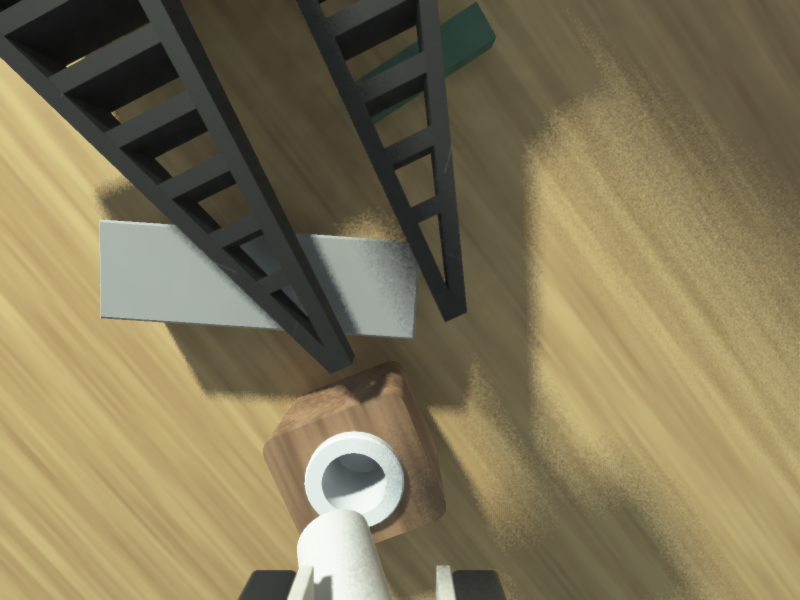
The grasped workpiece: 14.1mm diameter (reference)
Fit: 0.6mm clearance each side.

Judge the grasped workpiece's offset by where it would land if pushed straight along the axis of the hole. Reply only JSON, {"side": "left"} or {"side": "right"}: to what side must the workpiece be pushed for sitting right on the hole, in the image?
{"side": "right"}
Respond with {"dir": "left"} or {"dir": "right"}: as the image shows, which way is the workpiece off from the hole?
{"dir": "left"}
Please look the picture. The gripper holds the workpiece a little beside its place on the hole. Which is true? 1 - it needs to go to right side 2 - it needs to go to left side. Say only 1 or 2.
1
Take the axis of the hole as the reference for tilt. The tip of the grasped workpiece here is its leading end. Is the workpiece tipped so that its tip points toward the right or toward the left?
Its tip points toward the left.
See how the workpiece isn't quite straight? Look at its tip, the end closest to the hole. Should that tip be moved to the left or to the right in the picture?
Right
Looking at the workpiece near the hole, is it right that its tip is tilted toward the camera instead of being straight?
Yes
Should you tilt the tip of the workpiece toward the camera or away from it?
away
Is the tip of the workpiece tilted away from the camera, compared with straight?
No
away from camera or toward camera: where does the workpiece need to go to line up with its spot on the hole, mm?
toward camera, 2.5 mm
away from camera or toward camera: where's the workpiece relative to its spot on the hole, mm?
away from camera, 2.5 mm
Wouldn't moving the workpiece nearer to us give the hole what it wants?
Yes
